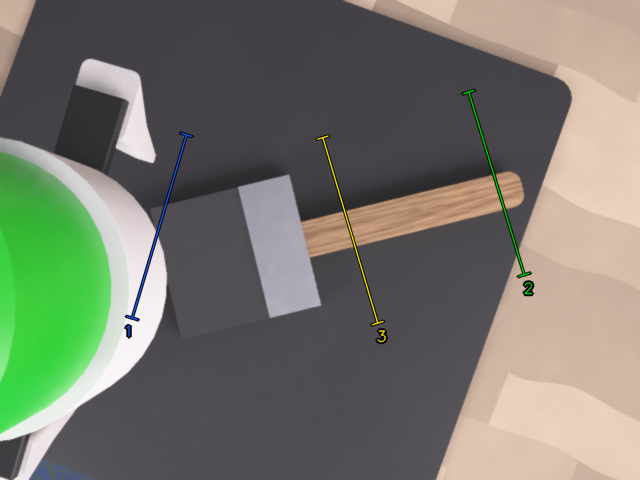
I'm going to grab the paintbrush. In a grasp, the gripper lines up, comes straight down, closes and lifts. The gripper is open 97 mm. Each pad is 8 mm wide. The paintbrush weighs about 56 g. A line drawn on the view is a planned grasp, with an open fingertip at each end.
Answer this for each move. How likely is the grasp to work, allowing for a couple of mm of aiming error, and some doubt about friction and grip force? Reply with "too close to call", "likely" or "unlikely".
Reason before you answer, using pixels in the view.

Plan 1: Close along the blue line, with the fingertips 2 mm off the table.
Open fingertips: [132, 318] and [186, 134]
Way in: clear.
The fingers overlap it by 10 mm from their tips.
They meet a corner or a slope.
That's too steep for friction to hold.
Answer: unlikely
